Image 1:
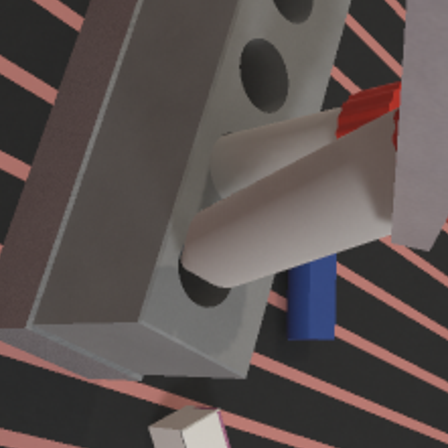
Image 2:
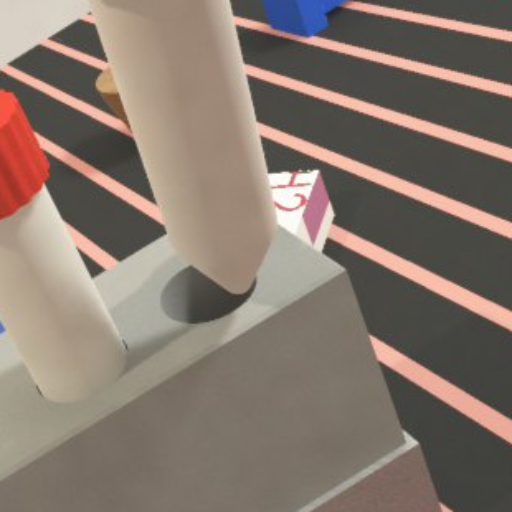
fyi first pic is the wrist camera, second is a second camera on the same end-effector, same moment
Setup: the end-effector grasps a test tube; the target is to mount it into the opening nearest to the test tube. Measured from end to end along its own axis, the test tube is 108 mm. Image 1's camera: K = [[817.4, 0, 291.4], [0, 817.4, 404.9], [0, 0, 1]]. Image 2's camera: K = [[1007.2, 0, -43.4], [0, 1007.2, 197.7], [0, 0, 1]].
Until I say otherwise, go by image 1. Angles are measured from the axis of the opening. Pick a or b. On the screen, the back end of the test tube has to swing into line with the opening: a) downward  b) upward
a
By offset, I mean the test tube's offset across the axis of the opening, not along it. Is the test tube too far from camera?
No
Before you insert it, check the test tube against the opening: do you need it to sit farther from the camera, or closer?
Farther
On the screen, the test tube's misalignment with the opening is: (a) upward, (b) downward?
(a) upward
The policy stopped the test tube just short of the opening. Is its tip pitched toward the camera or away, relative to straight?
Its tip is pitched away from the camera.
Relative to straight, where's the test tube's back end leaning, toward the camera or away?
It's leaning toward the camera.
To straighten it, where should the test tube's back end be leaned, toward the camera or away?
It should be leaned away from the camera.
